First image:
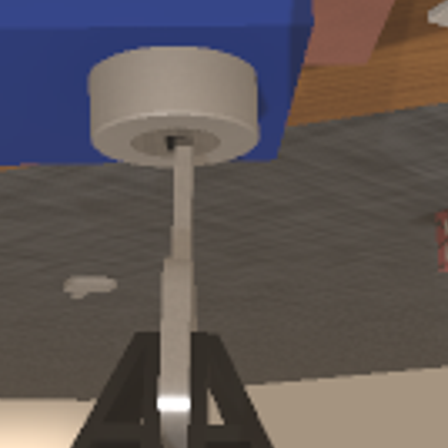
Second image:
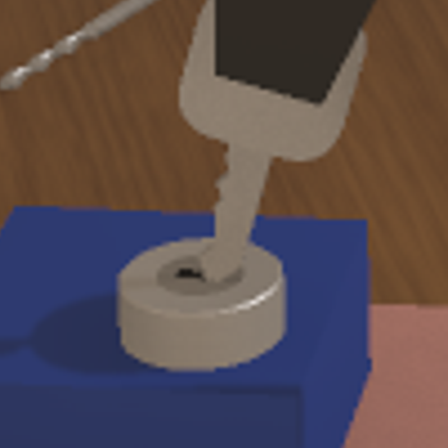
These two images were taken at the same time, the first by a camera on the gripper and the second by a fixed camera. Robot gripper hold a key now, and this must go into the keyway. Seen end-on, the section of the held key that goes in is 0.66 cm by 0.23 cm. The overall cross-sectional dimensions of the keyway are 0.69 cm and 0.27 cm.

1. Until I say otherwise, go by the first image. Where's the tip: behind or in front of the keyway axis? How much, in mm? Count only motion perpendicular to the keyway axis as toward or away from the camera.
2.2 mm in front
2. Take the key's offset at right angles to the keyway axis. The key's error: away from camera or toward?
Toward the camera.
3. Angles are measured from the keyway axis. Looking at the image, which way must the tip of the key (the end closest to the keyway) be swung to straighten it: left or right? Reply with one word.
left
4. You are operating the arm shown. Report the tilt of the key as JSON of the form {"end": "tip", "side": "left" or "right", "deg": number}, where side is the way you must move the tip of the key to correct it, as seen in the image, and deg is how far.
{"end": "tip", "side": "left", "deg": 3.2}
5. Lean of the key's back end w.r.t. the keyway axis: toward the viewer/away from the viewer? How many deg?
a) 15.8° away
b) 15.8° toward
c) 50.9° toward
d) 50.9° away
b
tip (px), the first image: [185, 141]
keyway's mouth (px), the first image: [175, 143]
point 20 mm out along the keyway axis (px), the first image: [181, 284]
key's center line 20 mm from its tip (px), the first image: [182, 271]
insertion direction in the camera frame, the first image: [-0.04, -1.00, 0.01]
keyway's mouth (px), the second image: [200, 274]
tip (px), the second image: [213, 276]
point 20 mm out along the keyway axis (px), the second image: [195, 148]
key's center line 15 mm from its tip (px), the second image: [239, 184]
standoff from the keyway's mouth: 0.5 mm
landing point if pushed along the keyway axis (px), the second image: [213, 279]
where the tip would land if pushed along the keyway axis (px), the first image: [185, 138]
